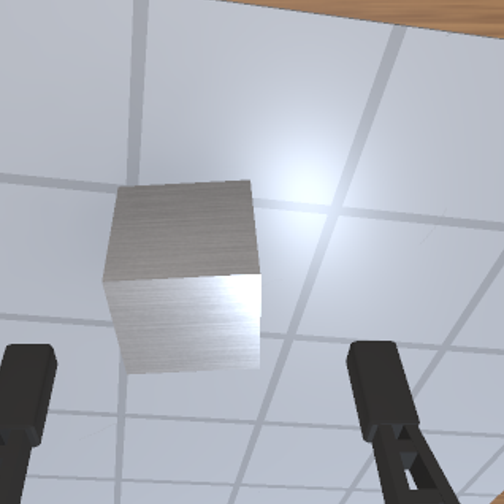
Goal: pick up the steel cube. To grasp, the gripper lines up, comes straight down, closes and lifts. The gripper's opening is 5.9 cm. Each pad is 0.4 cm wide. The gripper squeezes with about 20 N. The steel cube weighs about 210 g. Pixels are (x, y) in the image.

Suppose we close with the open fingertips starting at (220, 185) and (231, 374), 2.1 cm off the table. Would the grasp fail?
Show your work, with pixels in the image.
Way in: clear.
The fingers overlap it by 0.9 cm from their tips.
Width at the pads: 2.9 cm
Once gripped, the pads press on it head-on.
Weight: about 210 g
Center of mass: (188, 276), 0.8 cm horizontally from the middle of where it's gripped
The pads can hold that.
Answer: No
